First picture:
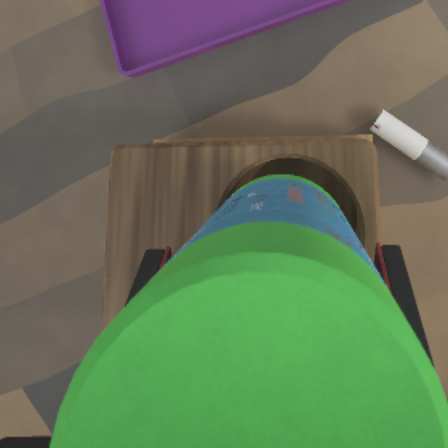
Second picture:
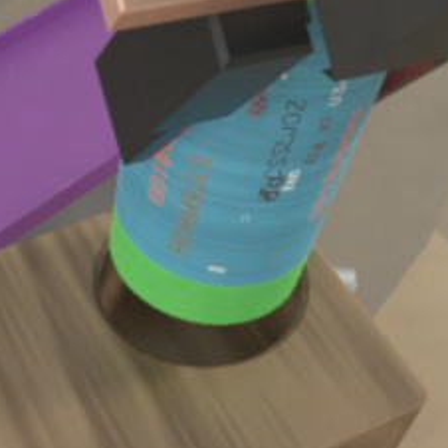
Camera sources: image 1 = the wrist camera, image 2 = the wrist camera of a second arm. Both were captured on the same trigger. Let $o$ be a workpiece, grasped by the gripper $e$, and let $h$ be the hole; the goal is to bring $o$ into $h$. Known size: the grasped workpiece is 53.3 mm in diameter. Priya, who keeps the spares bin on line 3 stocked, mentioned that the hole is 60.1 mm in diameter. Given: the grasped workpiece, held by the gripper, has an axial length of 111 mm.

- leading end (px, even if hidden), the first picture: [280, 244]
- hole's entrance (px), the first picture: [288, 231]
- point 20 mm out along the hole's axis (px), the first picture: [281, 243]
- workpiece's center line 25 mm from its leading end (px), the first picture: [278, 264]
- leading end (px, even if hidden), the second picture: [203, 253]
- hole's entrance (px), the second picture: [200, 278]
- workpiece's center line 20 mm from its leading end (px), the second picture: [219, 198]
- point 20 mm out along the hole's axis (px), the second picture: [206, 230]
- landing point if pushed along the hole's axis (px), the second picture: [199, 284]
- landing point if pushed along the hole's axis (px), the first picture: [285, 236]
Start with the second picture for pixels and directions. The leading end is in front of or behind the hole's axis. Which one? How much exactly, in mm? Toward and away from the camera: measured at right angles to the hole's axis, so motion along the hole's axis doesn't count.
2.3 mm in front
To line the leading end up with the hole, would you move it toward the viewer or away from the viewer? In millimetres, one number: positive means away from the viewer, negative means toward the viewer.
2.3
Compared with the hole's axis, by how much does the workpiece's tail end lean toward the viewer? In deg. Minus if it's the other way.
-3
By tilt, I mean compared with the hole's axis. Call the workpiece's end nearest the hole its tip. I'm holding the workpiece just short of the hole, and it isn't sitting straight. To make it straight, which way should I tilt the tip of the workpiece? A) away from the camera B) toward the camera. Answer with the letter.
A
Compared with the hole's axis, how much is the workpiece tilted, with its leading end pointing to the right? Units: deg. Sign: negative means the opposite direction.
-6
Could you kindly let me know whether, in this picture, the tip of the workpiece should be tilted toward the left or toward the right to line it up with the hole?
The tip should be tilted toward the right.
